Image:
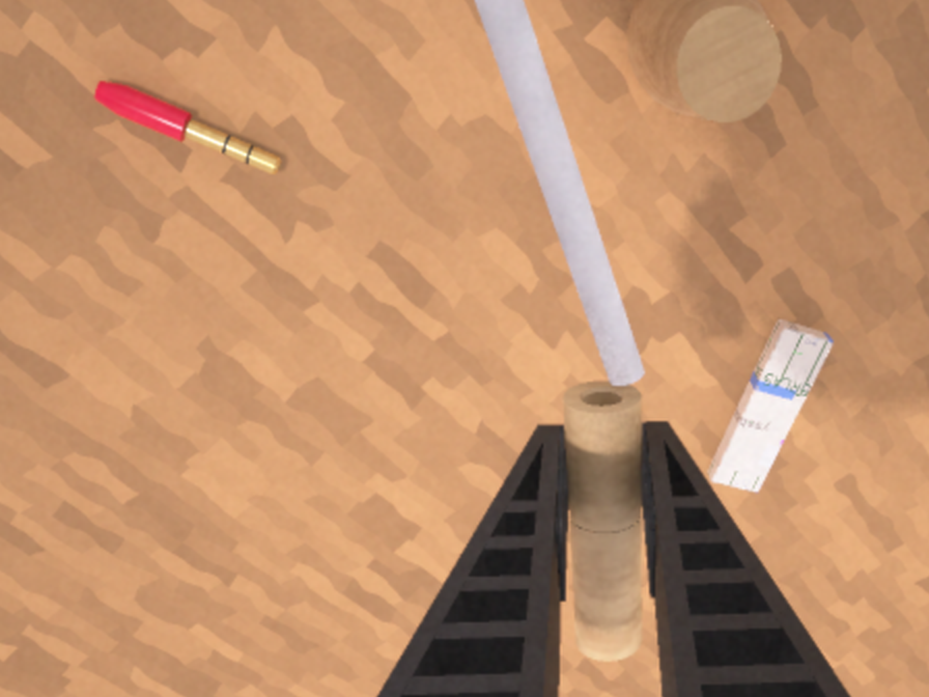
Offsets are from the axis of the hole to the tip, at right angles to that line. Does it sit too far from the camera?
Yes.
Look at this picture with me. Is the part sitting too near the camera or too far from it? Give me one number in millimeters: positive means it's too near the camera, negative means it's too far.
-5.0 mm
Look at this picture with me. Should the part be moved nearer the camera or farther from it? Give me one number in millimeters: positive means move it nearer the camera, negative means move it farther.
+5.0 mm
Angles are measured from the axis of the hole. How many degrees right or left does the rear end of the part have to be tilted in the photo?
16.2° right.
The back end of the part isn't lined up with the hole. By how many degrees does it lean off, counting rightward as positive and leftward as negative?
-16.2°
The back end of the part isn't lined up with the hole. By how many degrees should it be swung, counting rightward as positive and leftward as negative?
+16.2°
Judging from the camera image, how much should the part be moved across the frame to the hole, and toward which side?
4.6 mm toward the left
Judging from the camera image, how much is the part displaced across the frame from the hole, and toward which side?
4.6 mm toward the right
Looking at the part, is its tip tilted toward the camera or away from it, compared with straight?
away
